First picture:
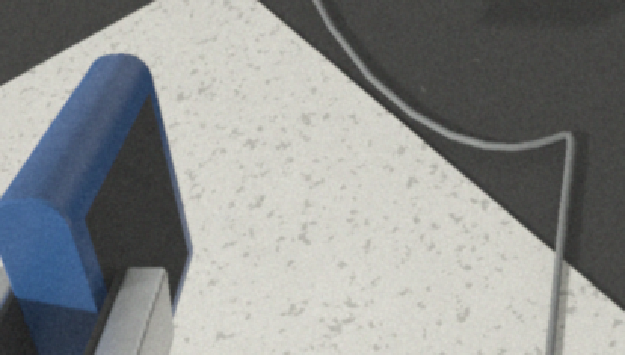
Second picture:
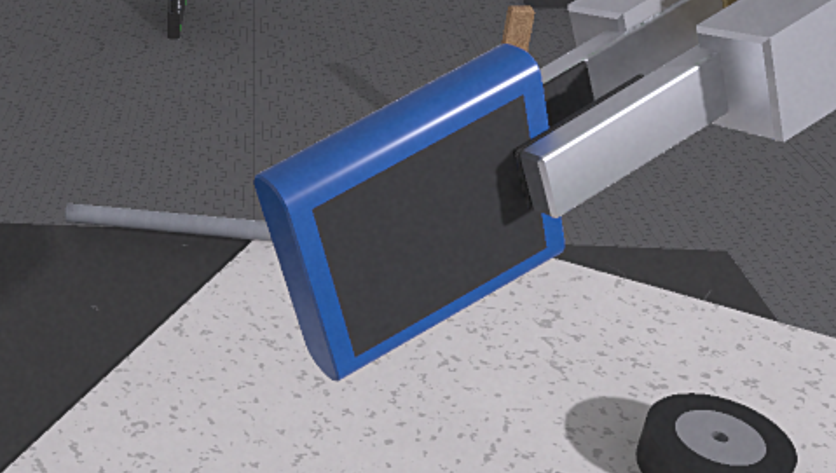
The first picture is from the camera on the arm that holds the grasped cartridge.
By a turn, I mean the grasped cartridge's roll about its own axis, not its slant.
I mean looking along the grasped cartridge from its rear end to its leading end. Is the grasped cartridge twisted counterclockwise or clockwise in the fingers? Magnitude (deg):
6° counterclockwise
